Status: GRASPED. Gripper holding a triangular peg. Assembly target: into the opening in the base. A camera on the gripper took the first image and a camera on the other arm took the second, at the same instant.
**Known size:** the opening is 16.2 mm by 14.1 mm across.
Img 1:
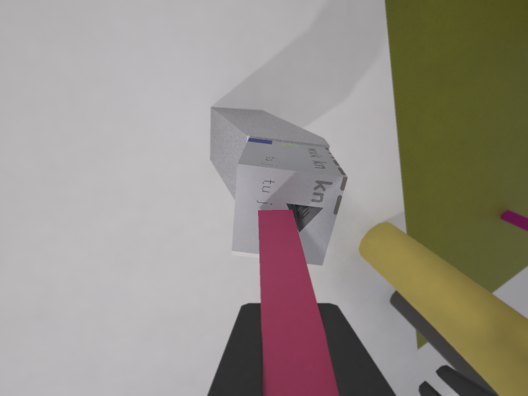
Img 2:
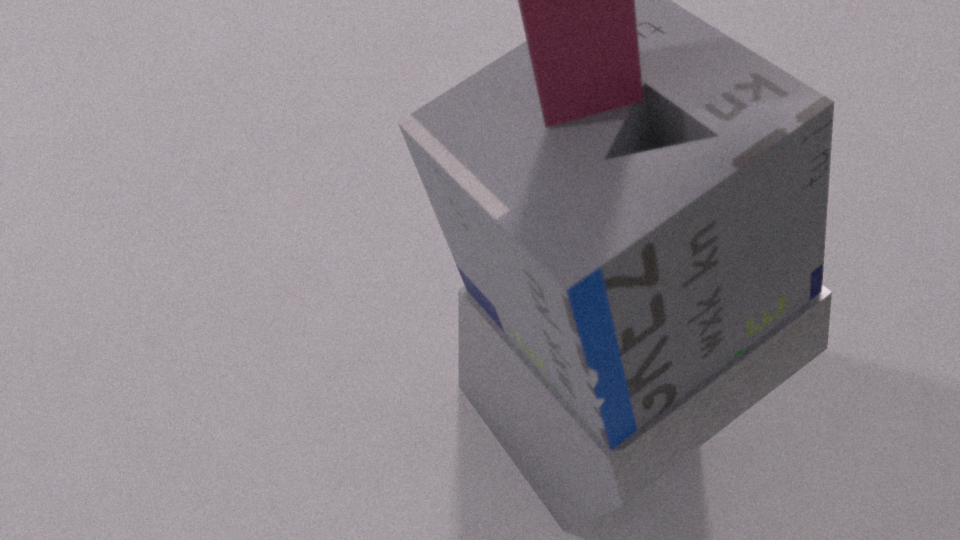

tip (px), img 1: [274, 218]
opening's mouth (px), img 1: [302, 214]
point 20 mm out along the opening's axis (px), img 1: [308, 243]
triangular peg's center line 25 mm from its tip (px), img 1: [280, 257]
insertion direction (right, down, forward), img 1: [0.05, -0.45, 0.89]
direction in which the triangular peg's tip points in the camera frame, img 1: [-0.04, -0.47, 0.88]
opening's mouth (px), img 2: [655, 125]
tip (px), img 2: [587, 94]
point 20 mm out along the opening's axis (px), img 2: [640, 13]
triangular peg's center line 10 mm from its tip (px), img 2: [579, 45]
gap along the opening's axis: 0.7 mm
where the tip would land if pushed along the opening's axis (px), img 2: [587, 97]
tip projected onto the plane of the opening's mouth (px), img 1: [274, 217]

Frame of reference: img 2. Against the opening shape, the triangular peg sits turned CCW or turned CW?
CCW

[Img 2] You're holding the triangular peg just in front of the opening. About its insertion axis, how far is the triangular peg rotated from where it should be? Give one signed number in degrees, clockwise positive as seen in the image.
-6°

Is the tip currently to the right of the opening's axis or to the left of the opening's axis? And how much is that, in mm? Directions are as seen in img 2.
left, 9.0 mm

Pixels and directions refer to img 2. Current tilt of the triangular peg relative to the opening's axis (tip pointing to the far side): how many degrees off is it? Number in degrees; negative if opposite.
5

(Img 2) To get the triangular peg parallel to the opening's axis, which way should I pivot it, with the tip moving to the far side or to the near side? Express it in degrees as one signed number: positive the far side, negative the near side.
-5

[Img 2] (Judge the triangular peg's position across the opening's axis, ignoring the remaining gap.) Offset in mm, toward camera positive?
-8.4 mm

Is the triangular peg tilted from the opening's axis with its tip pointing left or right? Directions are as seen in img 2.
left
